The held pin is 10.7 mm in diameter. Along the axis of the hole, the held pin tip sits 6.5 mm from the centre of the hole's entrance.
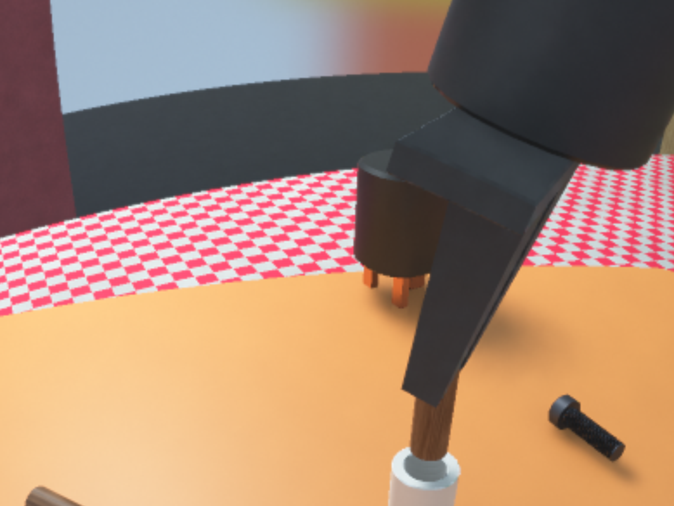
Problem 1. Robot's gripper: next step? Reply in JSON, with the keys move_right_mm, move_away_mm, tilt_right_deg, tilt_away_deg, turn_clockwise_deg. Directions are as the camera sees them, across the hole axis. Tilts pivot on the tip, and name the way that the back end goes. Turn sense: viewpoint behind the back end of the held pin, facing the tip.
{"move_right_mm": 0.0, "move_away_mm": 0.0, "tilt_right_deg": 0, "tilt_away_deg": 0, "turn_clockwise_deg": 0}
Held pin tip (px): (428, 448)
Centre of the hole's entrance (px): (426, 466)
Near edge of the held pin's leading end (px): (426, 460)
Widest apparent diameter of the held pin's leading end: 38 px
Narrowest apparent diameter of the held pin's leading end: 24 px
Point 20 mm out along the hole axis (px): (433, 410)
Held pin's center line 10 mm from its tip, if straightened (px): (432, 420)
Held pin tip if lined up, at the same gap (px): (428, 448)
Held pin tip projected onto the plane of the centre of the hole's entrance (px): (426, 466)
